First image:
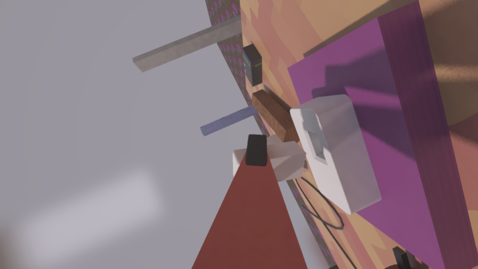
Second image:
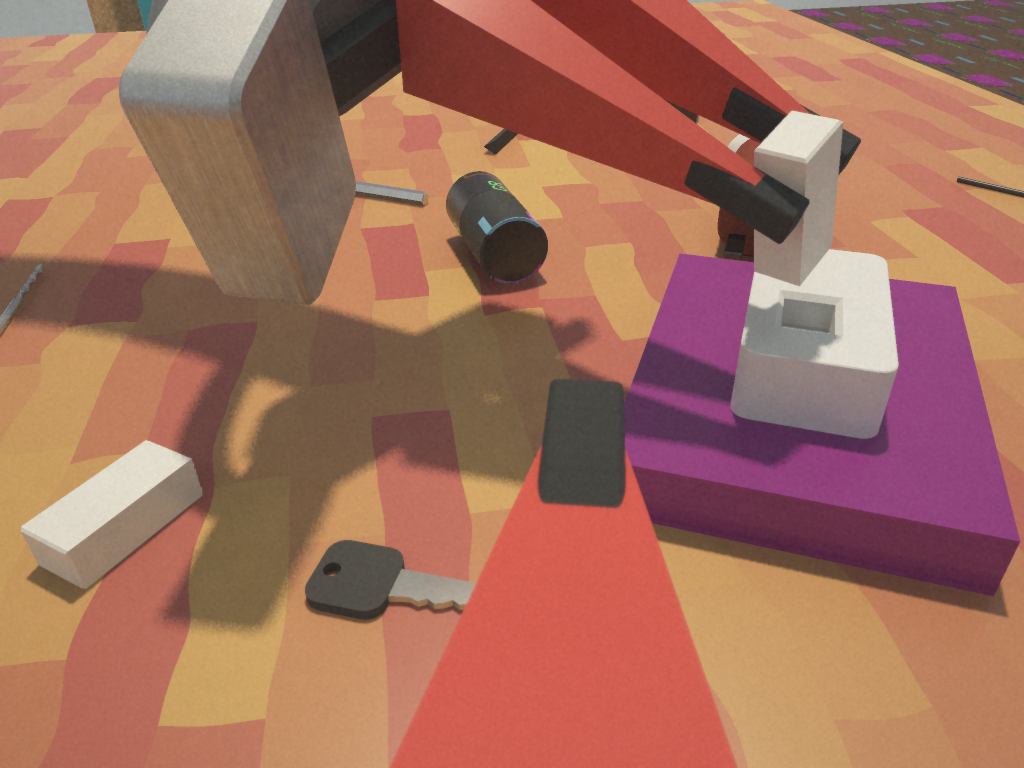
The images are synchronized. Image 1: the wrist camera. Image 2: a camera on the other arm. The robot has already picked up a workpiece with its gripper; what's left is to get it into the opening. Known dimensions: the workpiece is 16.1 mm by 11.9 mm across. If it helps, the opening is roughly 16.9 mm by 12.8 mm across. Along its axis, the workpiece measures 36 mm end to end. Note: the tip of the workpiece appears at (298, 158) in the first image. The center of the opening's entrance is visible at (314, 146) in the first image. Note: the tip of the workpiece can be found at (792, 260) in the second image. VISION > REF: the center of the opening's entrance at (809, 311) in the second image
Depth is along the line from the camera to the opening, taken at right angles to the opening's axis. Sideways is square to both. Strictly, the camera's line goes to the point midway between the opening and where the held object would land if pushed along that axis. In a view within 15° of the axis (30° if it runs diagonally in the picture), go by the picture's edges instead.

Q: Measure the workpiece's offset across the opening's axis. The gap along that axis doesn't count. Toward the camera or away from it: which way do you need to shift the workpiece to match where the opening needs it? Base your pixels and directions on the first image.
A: Away

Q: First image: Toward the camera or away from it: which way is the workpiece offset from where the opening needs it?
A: Toward

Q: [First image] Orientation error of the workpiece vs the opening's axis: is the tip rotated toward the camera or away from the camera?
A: away

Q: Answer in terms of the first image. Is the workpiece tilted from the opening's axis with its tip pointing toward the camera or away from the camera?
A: away

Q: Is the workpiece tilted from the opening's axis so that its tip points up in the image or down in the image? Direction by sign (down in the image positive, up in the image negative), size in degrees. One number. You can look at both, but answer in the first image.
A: 13.0

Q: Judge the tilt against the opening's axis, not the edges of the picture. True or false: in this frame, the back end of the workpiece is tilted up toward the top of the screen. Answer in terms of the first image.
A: True

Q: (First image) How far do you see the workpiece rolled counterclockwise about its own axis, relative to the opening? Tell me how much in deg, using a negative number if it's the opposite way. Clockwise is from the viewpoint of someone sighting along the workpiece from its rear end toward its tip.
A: -23.7

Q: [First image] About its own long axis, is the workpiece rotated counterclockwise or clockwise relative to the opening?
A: clockwise

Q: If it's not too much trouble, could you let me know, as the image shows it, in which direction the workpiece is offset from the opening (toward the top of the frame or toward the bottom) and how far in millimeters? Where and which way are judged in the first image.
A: Toward the bottom of the frame, 2.4 mm

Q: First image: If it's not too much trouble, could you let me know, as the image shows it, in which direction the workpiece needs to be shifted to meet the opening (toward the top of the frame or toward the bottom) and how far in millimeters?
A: Toward the top of the frame, 2.4 mm
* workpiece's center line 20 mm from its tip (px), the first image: (264, 164)
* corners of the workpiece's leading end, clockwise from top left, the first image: (296, 142), (306, 153), (301, 175), (292, 163)
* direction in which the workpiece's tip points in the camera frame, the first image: [0.97, -0.13, 0.22]
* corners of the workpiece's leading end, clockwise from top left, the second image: (787, 236), (827, 248), (798, 286), (757, 272)
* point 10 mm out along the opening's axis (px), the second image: (817, 276)
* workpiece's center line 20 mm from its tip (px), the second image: (795, 194)
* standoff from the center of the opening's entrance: 13.3 mm
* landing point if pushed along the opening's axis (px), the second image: (783, 308)
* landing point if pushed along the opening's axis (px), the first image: (320, 148)
